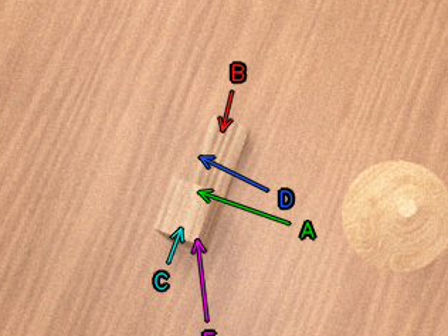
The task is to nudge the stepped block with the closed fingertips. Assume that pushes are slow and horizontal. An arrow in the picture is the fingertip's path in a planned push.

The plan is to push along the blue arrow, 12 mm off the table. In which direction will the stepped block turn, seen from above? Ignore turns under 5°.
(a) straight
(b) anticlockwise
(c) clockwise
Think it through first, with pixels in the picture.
The push goes from (267, 190) to (200, 157).
In the picture, it goes mostly left.
The center of mass is at (199, 200).
The push's line passes above the center of mass.
Pushing left, above the center of mass, turns it counterclockwise.
Answer: b
